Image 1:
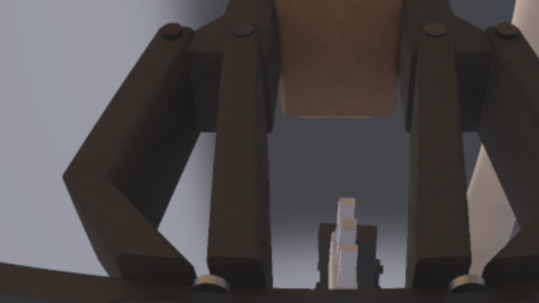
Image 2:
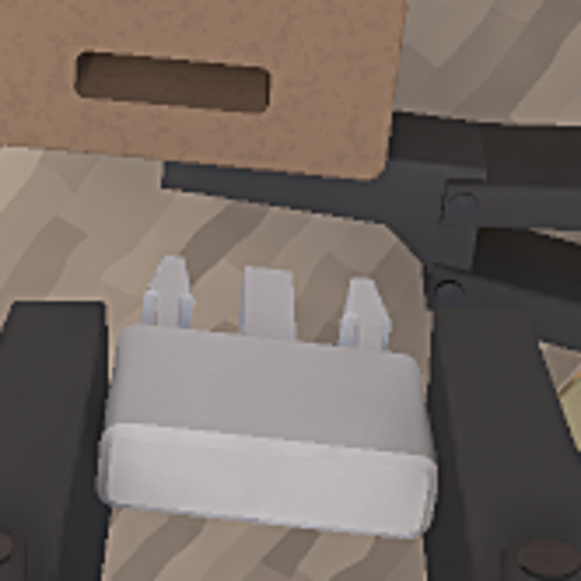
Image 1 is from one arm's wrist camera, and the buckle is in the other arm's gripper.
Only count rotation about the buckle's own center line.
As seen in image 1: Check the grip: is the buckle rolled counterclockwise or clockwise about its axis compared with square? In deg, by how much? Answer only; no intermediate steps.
Counterclockwise, 6 deg

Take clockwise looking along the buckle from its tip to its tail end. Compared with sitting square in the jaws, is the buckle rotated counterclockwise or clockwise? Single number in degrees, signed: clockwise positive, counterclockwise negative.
-6

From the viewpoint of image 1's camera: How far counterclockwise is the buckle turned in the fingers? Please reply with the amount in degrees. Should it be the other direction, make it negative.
6
